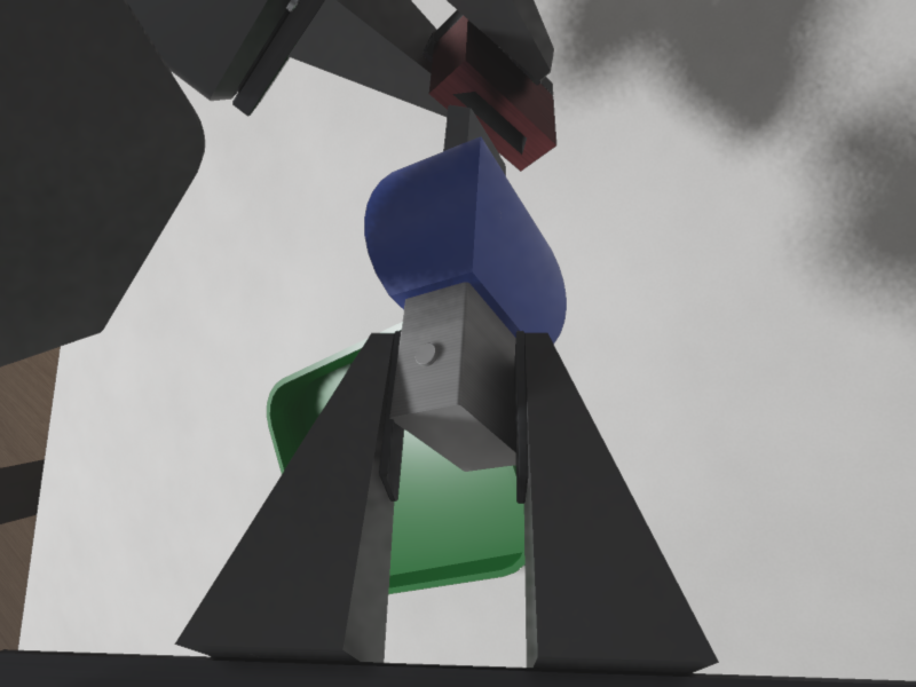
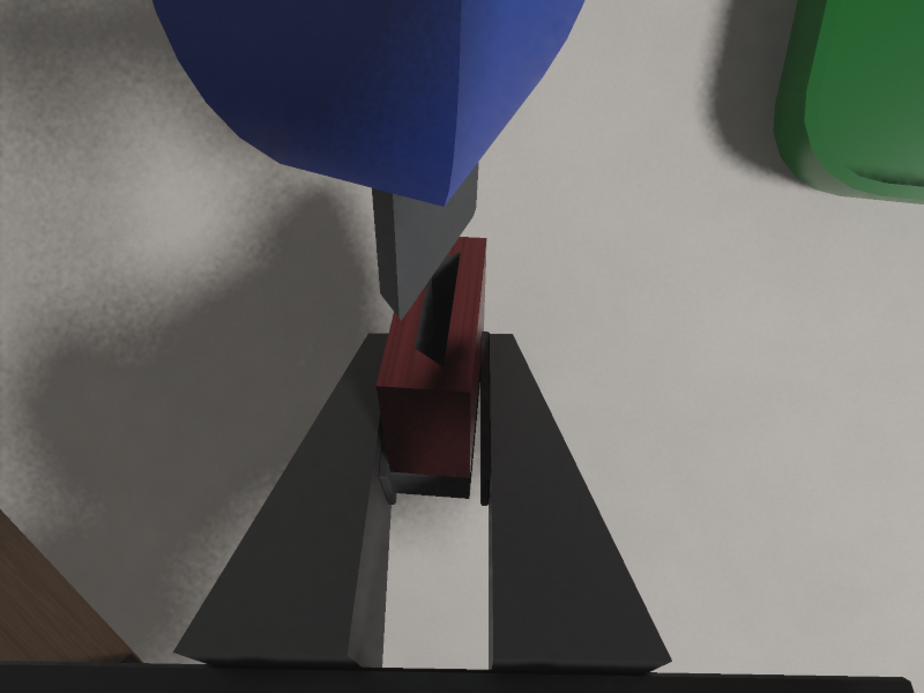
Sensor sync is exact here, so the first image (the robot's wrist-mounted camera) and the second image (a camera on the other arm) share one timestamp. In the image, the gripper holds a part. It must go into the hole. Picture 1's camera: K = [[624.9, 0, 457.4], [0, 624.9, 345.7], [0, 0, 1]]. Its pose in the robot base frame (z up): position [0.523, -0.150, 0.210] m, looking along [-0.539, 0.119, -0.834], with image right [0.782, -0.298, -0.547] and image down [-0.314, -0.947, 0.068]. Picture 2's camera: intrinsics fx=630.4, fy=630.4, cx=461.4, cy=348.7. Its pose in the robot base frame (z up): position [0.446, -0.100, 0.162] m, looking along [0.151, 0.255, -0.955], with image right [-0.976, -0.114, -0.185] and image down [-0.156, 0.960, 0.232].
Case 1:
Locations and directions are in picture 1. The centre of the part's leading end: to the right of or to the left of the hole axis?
left
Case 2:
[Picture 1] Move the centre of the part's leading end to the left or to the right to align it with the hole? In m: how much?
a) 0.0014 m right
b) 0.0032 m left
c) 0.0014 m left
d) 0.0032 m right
d
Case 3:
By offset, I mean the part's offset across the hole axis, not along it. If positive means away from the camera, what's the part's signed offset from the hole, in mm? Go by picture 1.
-3.9 mm
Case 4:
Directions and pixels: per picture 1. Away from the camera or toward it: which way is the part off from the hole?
toward
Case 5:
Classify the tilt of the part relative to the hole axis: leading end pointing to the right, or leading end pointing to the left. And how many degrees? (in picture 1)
1 deg right
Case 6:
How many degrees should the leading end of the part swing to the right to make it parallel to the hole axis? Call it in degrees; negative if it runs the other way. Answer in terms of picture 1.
-1
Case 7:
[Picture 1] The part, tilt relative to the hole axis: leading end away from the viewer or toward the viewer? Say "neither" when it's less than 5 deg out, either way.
neither
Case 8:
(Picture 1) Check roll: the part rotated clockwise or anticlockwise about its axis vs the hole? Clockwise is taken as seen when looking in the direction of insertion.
clockwise
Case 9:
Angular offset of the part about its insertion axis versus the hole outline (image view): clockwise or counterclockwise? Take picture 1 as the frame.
clockwise
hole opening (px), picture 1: [495, 120]
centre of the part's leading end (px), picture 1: [481, 139]
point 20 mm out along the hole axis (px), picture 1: [494, 177]
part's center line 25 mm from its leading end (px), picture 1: [476, 220]
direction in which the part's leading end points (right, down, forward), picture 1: [0.06, -0.85, 0.52]
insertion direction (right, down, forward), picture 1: [0.04, -0.84, 0.54]
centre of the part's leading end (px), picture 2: [427, 259]
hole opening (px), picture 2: [438, 303]
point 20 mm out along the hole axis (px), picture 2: [433, 182]
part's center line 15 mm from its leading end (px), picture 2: [426, 152]
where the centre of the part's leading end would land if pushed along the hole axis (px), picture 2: [430, 326]
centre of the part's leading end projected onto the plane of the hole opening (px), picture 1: [482, 107]
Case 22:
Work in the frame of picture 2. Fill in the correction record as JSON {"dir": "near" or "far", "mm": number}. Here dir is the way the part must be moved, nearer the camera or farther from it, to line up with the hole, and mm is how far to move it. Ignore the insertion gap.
{"dir": "far", "mm": 4.9}
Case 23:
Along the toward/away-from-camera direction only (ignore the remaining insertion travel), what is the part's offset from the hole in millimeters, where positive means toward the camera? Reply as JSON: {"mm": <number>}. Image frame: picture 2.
{"mm": 4.9}
